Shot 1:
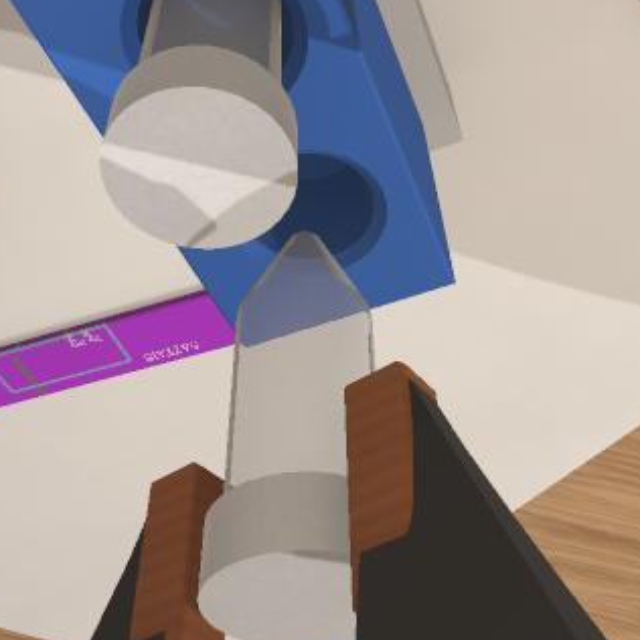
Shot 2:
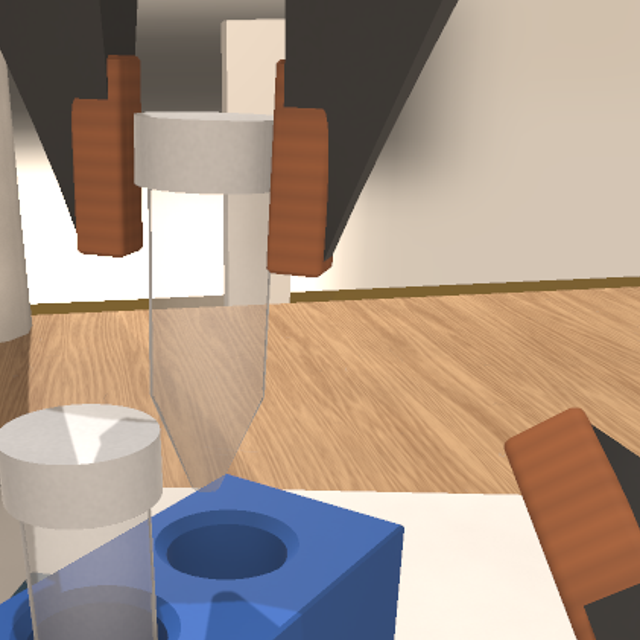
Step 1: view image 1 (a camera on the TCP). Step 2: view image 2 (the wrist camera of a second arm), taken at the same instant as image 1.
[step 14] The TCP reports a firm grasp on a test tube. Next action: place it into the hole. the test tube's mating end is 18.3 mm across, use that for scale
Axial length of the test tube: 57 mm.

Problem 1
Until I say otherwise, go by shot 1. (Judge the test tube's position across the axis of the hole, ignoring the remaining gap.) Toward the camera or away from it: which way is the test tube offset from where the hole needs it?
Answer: Toward
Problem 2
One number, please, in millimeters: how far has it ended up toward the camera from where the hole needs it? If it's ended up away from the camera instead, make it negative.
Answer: +4.6 mm
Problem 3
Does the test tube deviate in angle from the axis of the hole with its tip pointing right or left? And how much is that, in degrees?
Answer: right, 1.1°
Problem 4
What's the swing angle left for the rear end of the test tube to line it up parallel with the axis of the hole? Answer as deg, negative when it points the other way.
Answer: -1.1
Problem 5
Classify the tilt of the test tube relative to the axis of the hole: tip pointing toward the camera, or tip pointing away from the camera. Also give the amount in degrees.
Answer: toward, 1.9°
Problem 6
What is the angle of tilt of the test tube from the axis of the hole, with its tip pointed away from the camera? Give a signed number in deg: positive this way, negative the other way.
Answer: -1.9
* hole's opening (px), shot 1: (308, 216)
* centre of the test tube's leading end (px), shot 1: (304, 242)
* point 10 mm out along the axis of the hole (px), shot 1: (309, 256)
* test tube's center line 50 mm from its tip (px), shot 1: (304, 546)
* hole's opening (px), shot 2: (226, 542)
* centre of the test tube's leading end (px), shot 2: (205, 486)
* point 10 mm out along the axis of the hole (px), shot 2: (226, 490)
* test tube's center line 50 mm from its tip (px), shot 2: (211, 167)
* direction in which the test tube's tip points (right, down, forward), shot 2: [-0.02, 0.89, 0.45]
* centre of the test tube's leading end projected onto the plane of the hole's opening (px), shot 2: (206, 550)
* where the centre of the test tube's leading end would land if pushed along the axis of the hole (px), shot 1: (303, 193)
